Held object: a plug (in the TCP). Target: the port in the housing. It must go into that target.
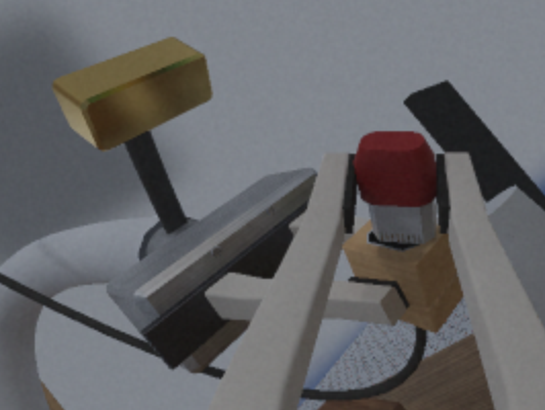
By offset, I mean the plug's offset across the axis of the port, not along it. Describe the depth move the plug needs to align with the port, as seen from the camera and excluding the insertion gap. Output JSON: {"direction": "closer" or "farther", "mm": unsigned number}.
{"direction": "farther", "mm": 3.5}
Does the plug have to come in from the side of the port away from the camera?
No
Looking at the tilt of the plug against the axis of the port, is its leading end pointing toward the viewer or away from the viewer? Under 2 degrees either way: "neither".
away
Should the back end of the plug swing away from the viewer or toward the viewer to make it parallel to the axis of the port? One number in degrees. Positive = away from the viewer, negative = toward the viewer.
+9.0
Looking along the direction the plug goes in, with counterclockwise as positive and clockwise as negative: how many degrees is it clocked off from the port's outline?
22.9°
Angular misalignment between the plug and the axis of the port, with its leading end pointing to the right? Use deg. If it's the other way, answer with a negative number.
-7.6
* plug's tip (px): (404, 233)
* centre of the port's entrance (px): (393, 237)
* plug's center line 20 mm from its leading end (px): (397, 183)
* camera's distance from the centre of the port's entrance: 15.2 cm
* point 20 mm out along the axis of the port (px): (376, 186)
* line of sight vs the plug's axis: 48.0 degrees
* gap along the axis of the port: 2.4 mm
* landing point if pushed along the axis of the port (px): (406, 239)
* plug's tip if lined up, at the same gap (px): (391, 231)
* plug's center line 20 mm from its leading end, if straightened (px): (387, 181)
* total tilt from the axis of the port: 11.8 degrees
